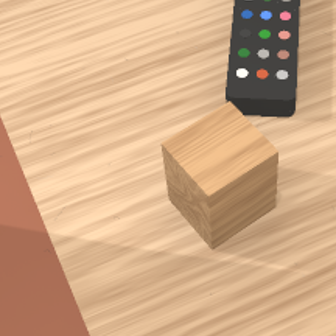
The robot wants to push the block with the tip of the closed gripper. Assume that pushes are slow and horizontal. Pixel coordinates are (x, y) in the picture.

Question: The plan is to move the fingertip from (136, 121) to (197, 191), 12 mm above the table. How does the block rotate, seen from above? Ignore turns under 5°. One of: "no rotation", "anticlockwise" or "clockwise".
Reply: anticlockwise
